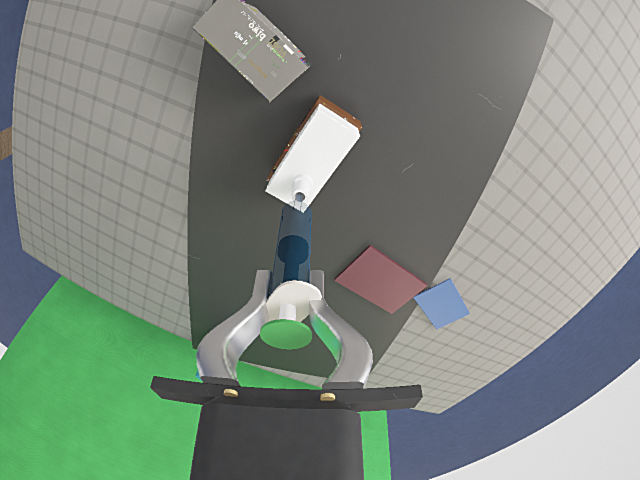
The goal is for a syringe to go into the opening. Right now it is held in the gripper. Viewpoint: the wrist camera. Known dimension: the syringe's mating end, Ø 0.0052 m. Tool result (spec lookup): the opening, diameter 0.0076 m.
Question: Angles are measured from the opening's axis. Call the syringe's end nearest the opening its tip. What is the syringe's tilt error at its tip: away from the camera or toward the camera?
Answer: The tip is off by 5° toward the camera.
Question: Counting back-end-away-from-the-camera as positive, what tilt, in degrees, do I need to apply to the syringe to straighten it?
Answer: -5 degrees
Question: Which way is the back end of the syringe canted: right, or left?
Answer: It's canted right.
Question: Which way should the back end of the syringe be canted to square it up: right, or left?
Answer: It should be canted left.
